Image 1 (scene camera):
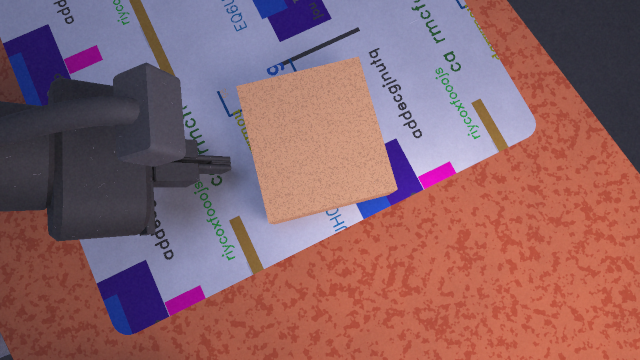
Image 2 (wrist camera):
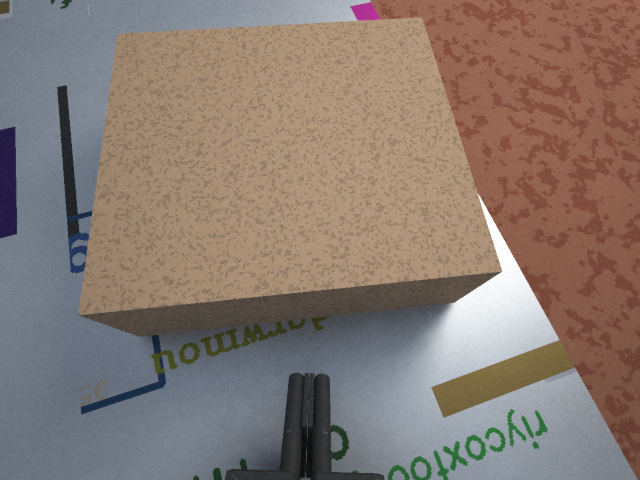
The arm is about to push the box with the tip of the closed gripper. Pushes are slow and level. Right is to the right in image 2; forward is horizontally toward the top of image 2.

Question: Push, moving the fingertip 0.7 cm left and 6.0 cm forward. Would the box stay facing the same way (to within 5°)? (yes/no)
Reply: yes

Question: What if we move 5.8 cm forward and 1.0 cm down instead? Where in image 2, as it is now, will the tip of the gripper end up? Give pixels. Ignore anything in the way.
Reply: (310, 237)

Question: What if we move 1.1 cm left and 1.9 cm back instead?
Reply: (269, 468)

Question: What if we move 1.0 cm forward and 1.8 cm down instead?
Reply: (309, 368)
